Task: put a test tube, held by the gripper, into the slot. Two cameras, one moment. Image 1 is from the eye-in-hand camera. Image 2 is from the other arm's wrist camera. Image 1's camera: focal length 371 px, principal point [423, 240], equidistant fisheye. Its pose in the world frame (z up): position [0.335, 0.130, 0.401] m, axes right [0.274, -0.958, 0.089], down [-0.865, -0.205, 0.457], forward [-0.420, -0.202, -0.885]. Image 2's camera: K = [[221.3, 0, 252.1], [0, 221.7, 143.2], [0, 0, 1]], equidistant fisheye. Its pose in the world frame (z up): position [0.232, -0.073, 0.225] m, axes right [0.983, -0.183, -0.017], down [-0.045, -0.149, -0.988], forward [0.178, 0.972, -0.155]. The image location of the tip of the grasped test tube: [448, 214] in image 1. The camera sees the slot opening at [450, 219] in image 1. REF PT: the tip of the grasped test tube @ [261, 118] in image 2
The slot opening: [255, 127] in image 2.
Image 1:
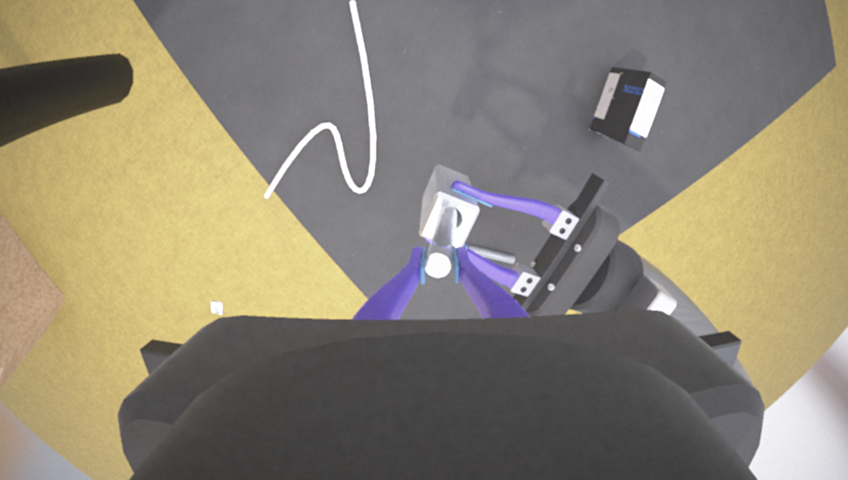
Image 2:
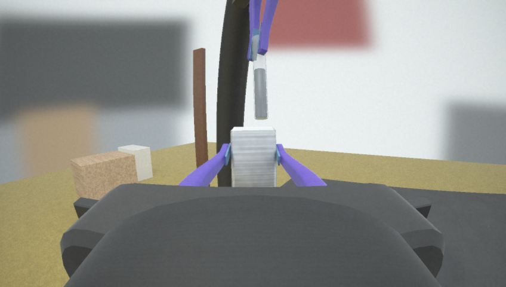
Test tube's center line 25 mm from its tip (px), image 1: [444, 229]
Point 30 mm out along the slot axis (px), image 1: [452, 240]
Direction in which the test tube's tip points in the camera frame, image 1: [0.12, -0.36, 0.92]
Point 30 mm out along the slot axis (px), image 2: [254, 85]
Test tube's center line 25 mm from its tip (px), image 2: [260, 85]
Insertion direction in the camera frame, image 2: [0.02, 1.00, 0.02]
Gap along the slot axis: 6.5 mm
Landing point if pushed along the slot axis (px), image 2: [261, 127]
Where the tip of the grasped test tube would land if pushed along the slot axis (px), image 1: [447, 210]

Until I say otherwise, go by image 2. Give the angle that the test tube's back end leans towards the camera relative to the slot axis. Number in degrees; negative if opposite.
-6

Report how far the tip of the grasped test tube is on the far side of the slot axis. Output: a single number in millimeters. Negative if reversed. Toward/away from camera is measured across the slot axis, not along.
3.9

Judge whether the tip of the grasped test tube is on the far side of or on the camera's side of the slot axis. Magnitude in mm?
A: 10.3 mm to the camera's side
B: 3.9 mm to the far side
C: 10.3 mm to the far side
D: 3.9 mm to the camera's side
B

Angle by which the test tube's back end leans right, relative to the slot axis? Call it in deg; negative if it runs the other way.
0
